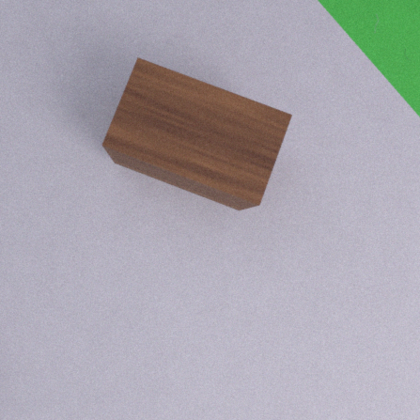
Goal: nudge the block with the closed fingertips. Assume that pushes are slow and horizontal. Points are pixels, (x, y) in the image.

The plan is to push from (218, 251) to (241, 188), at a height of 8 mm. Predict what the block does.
It slides, and turns counterclockwise by about 25° (seen from above).

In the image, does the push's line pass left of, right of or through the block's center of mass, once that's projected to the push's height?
Right of it

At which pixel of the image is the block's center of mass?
(193, 141)
